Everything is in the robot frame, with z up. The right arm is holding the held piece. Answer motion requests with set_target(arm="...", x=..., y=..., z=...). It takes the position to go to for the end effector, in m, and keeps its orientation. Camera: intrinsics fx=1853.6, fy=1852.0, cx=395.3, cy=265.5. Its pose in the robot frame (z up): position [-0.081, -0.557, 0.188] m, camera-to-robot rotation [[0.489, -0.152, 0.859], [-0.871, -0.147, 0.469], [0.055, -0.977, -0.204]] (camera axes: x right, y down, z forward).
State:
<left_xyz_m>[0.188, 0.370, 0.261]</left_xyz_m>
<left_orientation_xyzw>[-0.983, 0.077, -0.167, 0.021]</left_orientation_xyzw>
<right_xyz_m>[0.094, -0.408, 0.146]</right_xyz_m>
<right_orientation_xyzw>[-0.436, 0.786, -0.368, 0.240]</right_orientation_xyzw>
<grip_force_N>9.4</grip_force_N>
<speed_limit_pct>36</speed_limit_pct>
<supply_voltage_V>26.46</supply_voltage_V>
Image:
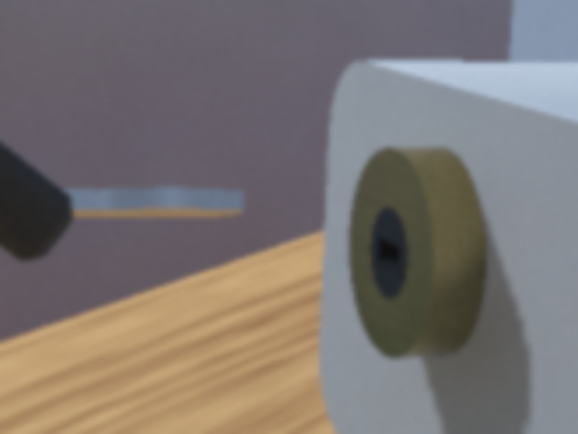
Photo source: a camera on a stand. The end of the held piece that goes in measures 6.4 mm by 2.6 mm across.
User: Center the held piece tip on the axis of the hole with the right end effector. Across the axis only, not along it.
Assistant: set_target(arm="right", x=0.094, y=-0.407, z=0.139)

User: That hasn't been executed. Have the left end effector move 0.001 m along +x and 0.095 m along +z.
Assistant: set_target(arm="left", x=0.189, y=0.370, z=0.356)
